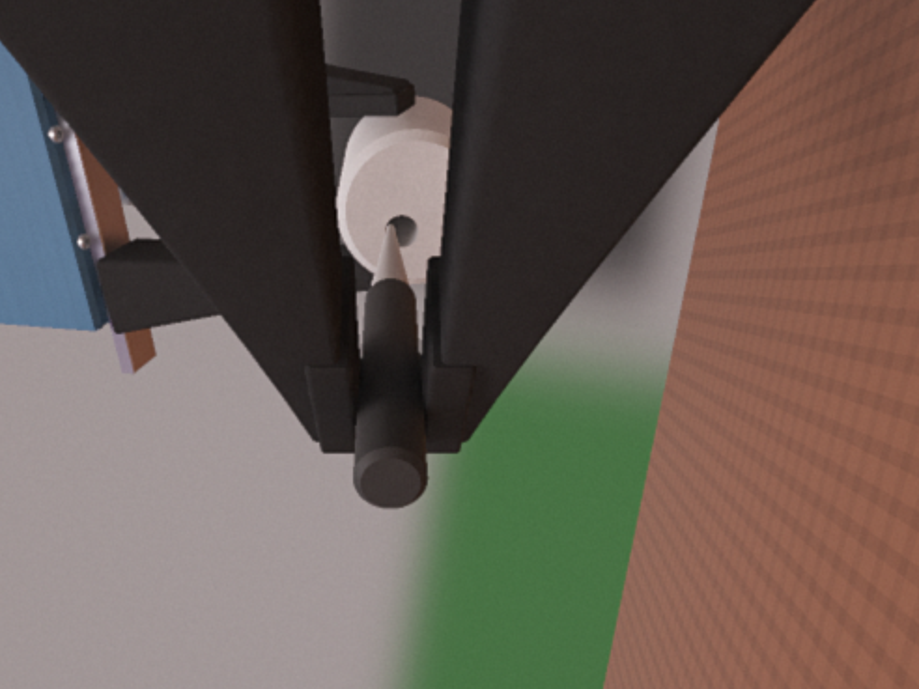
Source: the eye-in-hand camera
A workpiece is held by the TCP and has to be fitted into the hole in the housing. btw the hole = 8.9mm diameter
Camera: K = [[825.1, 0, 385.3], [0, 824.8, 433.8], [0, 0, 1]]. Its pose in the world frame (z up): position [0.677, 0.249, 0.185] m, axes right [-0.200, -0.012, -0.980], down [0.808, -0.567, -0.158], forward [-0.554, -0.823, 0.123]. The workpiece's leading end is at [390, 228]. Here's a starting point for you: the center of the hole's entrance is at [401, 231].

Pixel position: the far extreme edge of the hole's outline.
[401, 247]

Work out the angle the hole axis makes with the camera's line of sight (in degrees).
18 degrees

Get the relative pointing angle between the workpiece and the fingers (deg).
56 degrees

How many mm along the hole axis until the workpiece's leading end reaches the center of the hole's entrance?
26 mm

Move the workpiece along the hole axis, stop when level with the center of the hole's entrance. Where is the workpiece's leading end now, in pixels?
[390, 196]

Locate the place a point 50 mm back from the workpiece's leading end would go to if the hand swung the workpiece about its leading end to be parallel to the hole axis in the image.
[390, 314]

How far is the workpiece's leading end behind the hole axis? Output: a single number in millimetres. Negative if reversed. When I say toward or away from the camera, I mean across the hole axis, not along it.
-9

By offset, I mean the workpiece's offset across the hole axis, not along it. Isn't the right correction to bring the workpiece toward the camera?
No

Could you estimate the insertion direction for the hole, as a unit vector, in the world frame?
[-0.90, -0.40, 0.18]

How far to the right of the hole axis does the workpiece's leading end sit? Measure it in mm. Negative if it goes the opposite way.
-3

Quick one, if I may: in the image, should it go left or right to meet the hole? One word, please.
right

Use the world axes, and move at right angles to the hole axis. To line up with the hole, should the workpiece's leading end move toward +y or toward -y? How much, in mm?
-y, 8 mm

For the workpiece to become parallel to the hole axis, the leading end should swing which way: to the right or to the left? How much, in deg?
0 degrees

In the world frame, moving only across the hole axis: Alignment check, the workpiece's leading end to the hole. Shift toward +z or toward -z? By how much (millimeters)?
-z, 4 mm

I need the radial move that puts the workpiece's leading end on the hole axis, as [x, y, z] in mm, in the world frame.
[3.1, -8.5, -3.5]

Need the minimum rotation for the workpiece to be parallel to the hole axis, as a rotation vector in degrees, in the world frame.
[0, 0, 0]

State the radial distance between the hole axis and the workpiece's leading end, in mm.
10 mm
